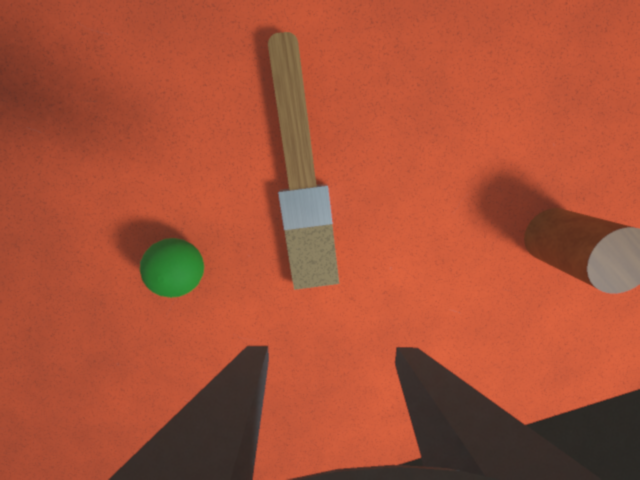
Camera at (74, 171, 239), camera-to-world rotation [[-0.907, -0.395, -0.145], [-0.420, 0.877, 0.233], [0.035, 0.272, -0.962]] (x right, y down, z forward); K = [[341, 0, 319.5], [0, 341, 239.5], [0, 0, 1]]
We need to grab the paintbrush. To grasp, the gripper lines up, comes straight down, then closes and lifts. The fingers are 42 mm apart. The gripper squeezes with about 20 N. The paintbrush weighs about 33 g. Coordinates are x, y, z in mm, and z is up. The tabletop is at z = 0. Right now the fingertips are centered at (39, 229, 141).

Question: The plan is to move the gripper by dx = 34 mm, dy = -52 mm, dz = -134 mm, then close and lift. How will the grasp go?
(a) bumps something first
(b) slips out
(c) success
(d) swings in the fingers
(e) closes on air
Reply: c
